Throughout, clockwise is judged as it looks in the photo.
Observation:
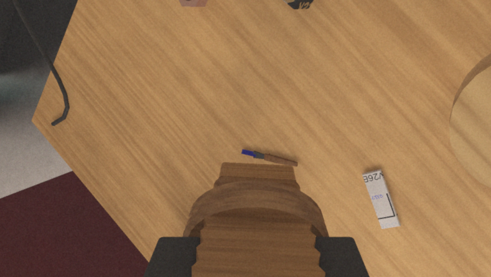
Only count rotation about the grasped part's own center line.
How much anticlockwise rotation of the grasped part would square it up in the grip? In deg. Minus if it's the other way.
+3
